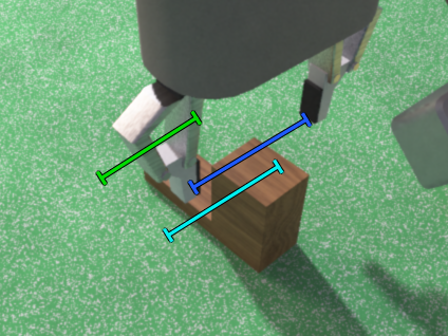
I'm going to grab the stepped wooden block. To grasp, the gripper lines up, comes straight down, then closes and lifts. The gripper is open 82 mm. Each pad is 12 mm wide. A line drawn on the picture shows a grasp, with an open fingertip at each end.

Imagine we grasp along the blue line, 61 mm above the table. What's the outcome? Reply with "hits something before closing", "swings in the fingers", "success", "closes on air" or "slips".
closes on air
